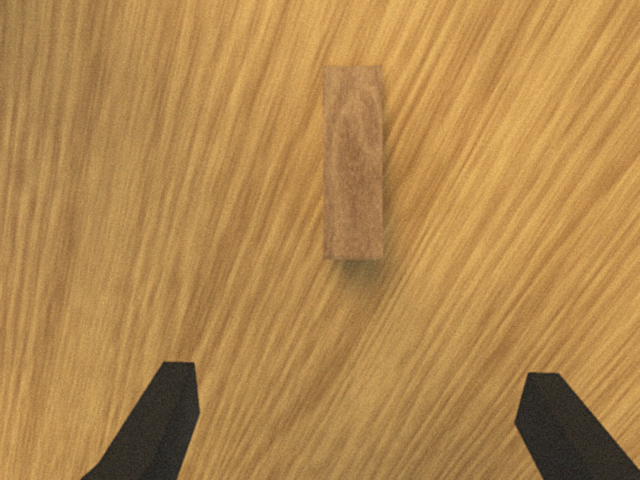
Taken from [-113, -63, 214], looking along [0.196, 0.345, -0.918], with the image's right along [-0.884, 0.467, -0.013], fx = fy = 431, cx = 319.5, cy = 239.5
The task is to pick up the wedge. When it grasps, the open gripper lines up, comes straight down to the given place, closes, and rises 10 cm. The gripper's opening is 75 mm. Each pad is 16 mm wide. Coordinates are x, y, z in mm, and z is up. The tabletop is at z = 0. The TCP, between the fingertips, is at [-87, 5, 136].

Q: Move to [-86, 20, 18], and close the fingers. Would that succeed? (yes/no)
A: yes

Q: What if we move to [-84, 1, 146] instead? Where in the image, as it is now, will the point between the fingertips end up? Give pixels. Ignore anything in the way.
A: [340, 419]
